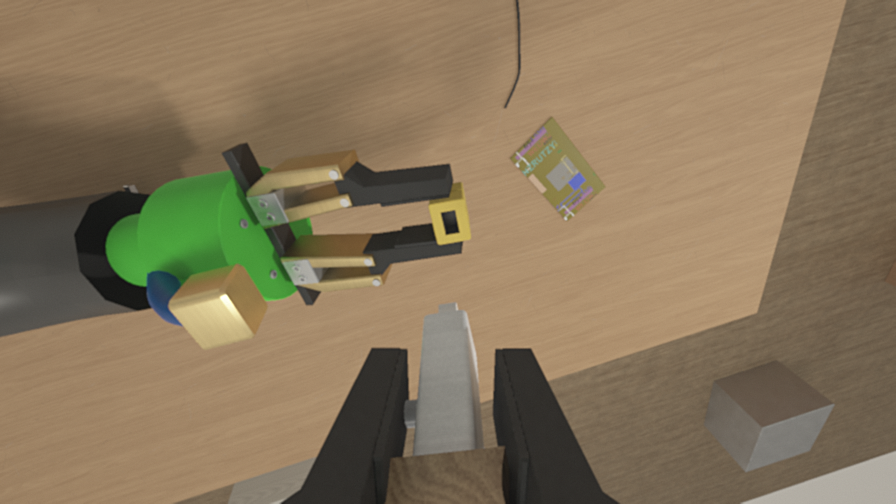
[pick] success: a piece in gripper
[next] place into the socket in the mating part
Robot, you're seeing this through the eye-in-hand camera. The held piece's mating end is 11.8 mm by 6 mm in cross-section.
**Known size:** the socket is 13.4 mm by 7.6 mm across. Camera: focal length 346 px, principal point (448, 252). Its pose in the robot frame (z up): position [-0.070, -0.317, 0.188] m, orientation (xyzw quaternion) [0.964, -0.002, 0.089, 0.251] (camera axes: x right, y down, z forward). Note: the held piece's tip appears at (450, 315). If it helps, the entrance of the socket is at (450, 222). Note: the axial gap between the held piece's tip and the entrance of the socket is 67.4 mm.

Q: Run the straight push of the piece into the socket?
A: Yes. It's lined up and straight, so push it straight in.

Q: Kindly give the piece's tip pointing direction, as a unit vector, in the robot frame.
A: [0.17, 0.07, -0.98]

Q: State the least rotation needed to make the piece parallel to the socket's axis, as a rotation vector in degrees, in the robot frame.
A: [0, 0, 0]

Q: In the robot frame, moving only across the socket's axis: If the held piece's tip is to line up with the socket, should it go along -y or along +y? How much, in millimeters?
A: 0 mm

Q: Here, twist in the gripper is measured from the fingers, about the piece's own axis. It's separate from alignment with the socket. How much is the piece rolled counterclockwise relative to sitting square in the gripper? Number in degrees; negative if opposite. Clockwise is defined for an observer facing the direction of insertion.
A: 11

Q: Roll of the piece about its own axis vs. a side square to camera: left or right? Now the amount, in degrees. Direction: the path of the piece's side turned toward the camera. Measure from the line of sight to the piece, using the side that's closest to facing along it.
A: 11° left

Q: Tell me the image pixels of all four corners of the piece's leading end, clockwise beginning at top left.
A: (439, 304), (455, 302), (461, 325), (445, 328)

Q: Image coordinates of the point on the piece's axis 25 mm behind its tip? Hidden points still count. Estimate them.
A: (451, 377)

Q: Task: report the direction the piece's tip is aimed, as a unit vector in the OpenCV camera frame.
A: [0.00, -0.54, 0.84]

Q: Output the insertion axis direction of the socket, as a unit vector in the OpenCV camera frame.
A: [0.00, -0.54, 0.84]

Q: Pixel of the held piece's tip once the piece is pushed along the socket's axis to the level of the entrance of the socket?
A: (450, 222)

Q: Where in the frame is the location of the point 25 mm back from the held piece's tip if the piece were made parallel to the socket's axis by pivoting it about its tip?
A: (450, 377)

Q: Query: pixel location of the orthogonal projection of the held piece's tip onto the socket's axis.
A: (450, 315)

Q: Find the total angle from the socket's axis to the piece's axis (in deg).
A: 0
